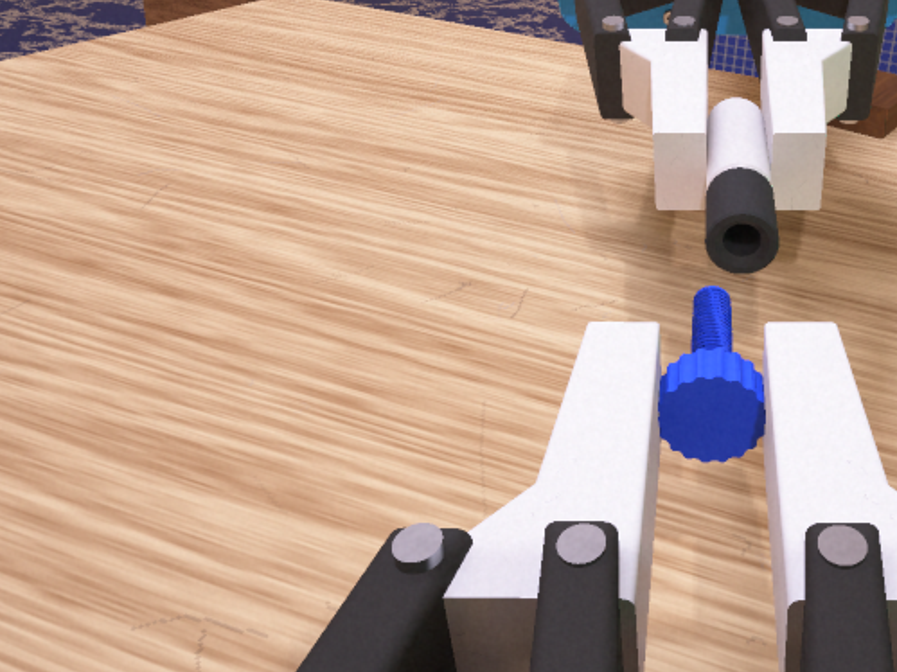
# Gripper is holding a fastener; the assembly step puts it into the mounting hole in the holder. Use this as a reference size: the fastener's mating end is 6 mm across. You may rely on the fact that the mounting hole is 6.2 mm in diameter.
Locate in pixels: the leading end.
(712, 300)

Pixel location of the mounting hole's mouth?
(742, 244)

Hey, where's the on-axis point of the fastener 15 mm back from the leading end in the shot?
(711, 362)

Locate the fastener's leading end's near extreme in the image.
(711, 285)

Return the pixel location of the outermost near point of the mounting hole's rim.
(742, 227)

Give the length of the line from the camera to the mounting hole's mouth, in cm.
14.6 cm

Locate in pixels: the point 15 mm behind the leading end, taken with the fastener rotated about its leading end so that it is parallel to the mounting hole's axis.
(711, 362)

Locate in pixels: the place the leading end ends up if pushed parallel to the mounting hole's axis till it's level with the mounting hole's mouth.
(712, 271)

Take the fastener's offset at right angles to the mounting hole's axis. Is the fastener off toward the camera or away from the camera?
away from the camera

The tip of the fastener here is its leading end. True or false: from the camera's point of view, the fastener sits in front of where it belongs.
False

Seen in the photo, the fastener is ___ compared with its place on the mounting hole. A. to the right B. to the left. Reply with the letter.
B

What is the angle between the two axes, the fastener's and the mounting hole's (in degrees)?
0
